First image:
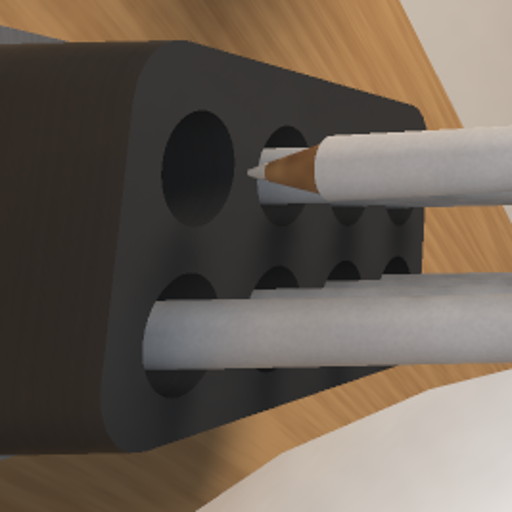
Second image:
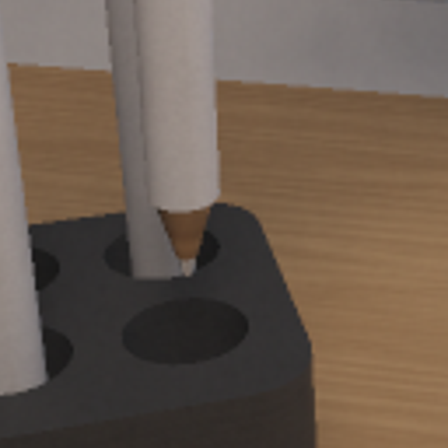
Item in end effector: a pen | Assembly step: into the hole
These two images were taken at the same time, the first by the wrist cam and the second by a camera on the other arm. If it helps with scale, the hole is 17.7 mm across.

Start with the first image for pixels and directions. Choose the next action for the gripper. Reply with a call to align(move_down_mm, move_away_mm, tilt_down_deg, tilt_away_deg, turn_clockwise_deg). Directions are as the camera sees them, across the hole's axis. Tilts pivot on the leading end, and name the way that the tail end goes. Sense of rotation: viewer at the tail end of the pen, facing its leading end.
align(-0.9, 1.1, 2, 1, 0)
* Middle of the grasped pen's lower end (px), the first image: (249, 172)
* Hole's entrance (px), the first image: (200, 168)
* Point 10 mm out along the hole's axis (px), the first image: (265, 166)
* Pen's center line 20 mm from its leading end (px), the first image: (380, 165)
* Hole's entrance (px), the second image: (185, 330)
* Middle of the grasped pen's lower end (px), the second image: (187, 274)
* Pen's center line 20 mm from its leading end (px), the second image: (180, 144)
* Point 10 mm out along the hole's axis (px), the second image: (180, 267)
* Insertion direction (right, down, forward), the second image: [0.02, 0.92, 0.39]
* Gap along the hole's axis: 8.3 mm
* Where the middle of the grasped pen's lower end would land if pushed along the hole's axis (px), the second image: (192, 325)
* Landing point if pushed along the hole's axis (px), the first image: (195, 174)
